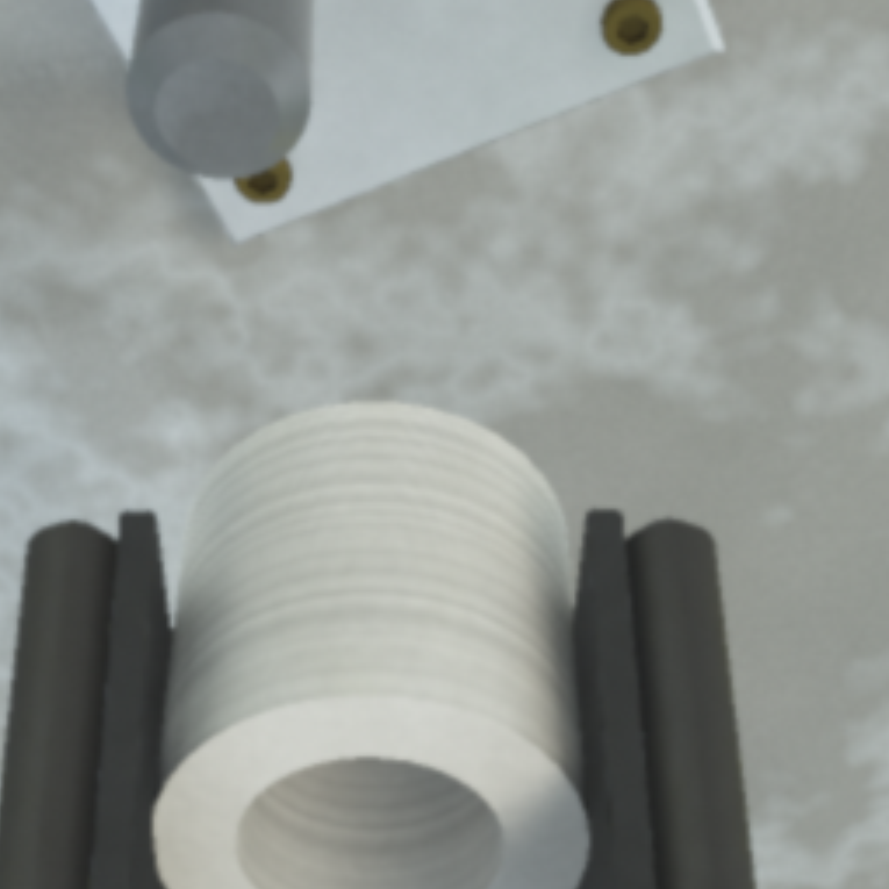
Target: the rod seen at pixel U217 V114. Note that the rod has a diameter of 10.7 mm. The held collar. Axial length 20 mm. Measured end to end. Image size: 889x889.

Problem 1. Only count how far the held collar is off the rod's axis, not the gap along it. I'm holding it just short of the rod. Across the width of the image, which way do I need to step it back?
To the left.
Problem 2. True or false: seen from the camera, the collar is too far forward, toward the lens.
False
